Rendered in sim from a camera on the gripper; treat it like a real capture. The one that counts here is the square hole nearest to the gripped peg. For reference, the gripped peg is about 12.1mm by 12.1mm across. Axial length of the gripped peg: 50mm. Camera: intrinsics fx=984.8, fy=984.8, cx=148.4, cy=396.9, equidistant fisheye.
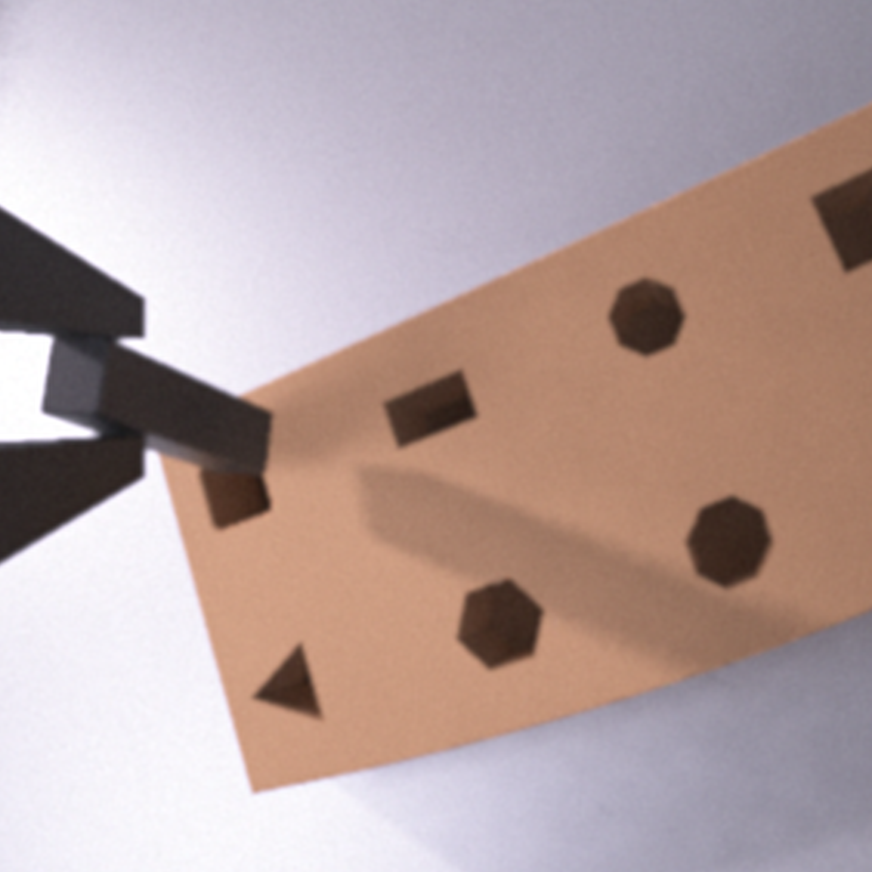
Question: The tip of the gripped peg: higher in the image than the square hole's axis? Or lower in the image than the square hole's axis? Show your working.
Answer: Tip at (243, 441), square hole at (234, 489)
Gap along the axis ≈ 9.5 mm
Pushed straight in, it lands at (266, 445)
Its miss has a component of 46.6 px toward the top of the picture
Scale that way ≈ 5.05 px/mm
Offset = 46.6 / 5.05 = 9.2 mm
Final answer: higher

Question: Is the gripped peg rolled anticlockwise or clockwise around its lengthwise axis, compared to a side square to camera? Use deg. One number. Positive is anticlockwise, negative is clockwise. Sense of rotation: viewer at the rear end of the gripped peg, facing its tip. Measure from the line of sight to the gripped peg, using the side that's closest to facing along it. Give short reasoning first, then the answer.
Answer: Across its tip, its midline runs from (239, 473) to (247, 410)
Square to the camera, that would run from (231, 472) to (255, 411)
So it's rolled about 17° anticlockwise
Final answer: +17

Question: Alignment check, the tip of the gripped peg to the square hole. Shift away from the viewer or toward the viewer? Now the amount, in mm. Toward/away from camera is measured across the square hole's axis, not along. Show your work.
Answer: Tip at (243, 441), square hole at (234, 489)
Gap along the axis ≈ 9.5 mm
Pushed straight in, it lands at (266, 445)
Its miss has a component of 26.7 px toward the viewer
Scale that way ≈ 4.46 px/mm
Offset = 26.7 / 4.46 = 6.0 mm
Final answer: away, 6.0 mm

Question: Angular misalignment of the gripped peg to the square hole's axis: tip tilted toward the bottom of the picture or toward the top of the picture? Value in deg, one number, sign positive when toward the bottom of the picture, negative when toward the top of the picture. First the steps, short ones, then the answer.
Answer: Tip at (243, 441)
30 mm back along its center line: (150, 405)
If it were straight, that would be at (155, 429)
The difference has a component of 22.9 px toward the top of the picture
At about 6.13 px/mm, that's 22.9 / 6.13 = 3.7 mm
Its rear end leans asin(3.7 / 30) = 7° that way, so its tip points toward the bottom of the picture
Final answer: +7

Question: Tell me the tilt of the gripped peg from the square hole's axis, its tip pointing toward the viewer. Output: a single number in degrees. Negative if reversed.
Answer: +3

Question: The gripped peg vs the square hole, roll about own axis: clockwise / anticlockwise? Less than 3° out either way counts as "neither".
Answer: clockwise

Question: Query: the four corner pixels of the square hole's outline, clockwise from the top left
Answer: (197, 468), (254, 444), (274, 510), (215, 532)

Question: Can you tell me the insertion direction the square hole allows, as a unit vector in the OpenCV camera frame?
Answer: [0.56, 0.11, 0.82]

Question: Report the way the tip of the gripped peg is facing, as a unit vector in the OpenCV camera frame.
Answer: [0.58, 0.23, 0.78]

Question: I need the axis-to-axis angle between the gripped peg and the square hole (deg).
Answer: 8°

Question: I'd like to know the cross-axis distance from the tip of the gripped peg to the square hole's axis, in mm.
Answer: 11.0 mm
